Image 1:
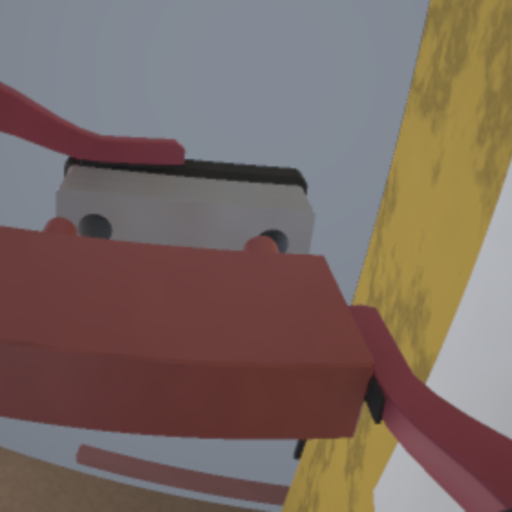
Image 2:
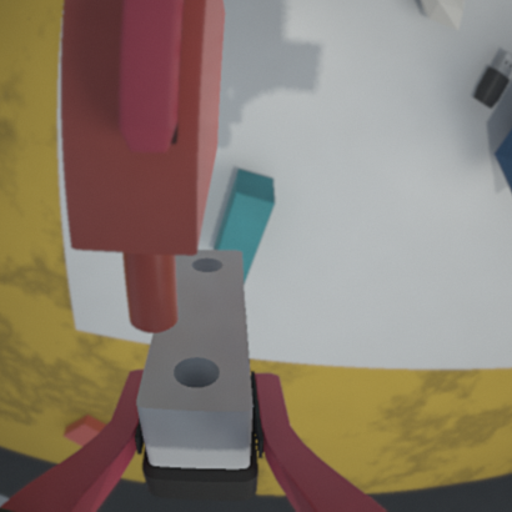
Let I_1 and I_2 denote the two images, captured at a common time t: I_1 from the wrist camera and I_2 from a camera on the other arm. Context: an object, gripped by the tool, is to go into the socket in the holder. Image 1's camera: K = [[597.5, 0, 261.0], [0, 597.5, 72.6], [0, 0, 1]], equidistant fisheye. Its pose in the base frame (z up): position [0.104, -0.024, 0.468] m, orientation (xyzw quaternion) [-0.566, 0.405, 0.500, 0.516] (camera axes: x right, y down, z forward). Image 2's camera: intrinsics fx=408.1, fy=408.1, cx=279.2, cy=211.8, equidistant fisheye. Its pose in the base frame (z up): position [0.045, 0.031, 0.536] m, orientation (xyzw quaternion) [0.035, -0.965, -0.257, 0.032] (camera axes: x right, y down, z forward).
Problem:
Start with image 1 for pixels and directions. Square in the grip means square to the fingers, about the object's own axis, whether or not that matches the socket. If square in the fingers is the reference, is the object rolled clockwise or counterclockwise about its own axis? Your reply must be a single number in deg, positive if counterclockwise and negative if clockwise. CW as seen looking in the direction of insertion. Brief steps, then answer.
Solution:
Across its leading end, its midline runs from (45, 229) to (276, 250)
Square in the fingers, that would run from (45, 237) to (277, 242)
So it's rolled about 5° clockwise
Final answer: -5
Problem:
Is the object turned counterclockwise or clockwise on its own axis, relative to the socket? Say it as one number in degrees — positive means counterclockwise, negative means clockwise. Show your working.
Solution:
Across its leading end, its midline runs from (45, 229) to (276, 250)
Matched to the socket, that would run from (45, 229) to (276, 250)
So it's rolled about 0°
Final answer: 0
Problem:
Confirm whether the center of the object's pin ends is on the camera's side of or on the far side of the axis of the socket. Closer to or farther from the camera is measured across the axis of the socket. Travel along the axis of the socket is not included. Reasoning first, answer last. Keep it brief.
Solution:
Image 1: leading end at (160, 242), socket at (183, 238)
Image 2: leading end at (171, 259), socket at (202, 308)
Let g be the gap along the axis, d the offset away from image 1's camera, and s the offset to the right in image 1
s ≈ -4.3 mm
In image 1 it looks 0.8 mm out along the axis: 0.43 g + 0.9 d + 0.04 s = 0.8
In image 2 it looks 8.0 mm out along the axis: 0.84 g - 0.02 d + 0.55 s = 8.0
Solving: g = 12.2 mm, d = -4.8 mm
Final answer: camera's side
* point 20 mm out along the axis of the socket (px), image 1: (183, 289)
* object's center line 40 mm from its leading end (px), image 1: (149, 388)
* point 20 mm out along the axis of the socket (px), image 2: (202, 206)
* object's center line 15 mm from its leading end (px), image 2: (170, 169)
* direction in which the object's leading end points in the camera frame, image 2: [-0.08, 0.94, 0.33]
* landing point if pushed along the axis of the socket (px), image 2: (174, 320)
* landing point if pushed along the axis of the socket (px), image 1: (162, 215)
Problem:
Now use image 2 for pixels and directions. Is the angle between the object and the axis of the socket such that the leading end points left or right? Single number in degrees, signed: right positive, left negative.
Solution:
0
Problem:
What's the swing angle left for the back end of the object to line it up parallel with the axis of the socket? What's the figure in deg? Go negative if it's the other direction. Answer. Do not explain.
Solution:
0
